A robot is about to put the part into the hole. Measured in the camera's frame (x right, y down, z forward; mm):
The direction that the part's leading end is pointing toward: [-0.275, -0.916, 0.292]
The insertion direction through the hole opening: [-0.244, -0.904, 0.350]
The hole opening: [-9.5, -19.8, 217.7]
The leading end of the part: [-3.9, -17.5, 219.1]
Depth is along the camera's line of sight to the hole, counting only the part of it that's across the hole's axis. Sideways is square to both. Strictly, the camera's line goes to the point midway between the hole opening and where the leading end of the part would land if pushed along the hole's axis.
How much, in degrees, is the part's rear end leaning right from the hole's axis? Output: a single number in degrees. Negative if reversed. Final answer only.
2
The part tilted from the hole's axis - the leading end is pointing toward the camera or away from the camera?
Toward
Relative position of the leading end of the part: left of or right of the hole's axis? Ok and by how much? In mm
Right, 4.8 mm
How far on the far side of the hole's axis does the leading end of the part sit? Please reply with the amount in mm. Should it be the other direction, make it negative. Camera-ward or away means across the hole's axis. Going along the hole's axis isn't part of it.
2.6
